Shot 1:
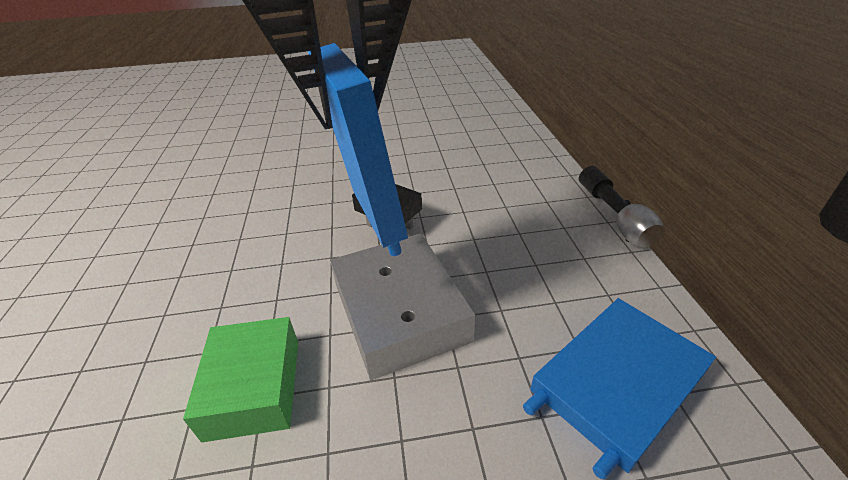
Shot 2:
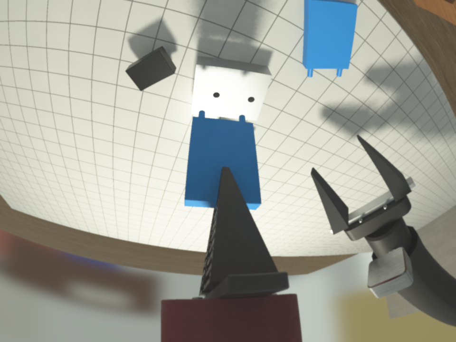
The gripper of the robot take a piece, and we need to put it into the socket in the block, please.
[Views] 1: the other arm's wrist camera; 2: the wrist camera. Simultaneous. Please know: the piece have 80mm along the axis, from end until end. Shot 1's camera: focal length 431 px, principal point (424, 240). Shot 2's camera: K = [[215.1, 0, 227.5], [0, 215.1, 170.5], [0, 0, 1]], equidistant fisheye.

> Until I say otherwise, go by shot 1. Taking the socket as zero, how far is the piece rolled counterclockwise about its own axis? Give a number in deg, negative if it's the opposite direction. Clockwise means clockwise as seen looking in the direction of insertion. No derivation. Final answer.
0

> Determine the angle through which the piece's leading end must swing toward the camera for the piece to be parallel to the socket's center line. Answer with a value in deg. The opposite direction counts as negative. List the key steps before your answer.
If it were straight, the piece would be seen about 52° from end-on
It's seen about 51° from end-on
Its tail end leans 52 - 51 = 1° toward the camera, so its leading end points away from the camera
=> 1

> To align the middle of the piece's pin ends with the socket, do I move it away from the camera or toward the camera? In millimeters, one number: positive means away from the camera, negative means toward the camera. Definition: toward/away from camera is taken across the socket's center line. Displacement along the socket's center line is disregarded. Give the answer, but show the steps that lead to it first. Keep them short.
Shot 1: leading end at (384, 231), socket at (396, 292)
Shot 2: leading end at (222, 114), socket at (234, 97)
Let g be the gap along the axis, d the offset away from shot 1's camera, and s the offset to the right in shot 1
s ≈ -2.4 mm
In shot 1 it looks 29.3 mm out along the axis: 0.69 g + 0.72 d + 0.01 s = 29.3
In shot 2 it looks 12.8 mm out along the axis: 0.54 g - 0.44 d - 0.71 s = 12.8
Solving: g = 30.2 mm, d = 11.8 mm
=> -11.8

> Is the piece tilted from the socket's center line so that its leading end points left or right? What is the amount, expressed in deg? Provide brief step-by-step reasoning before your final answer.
Leading end at (384, 231)
50 mm back along its center line: (357, 138)
If it were straight, that would be at (372, 135)
The difference has a component of 15.2 px left
At about 2.5 px/mm, that's 15.2 / 2.5 = 6.1 mm
Its tail end leans asin(6.1 / 50) = 7° that way, so its leading end points right
=> Right, 7°
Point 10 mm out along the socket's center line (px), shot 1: (394, 278)
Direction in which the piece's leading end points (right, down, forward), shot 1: [0.15, 0.73, 0.66]
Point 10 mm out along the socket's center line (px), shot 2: (234, 103)
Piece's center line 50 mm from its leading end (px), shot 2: (222, 164)
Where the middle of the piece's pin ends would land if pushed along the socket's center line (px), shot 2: (221, 95)
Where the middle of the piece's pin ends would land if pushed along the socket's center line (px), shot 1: (389, 276)

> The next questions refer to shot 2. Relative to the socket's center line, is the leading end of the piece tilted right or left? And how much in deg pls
Right, 2°

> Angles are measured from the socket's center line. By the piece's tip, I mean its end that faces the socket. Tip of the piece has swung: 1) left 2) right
2

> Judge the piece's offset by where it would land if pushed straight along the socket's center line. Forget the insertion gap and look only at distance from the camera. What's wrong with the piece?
Too close to the camera.

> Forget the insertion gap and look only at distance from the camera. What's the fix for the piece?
Move it away from the camera.
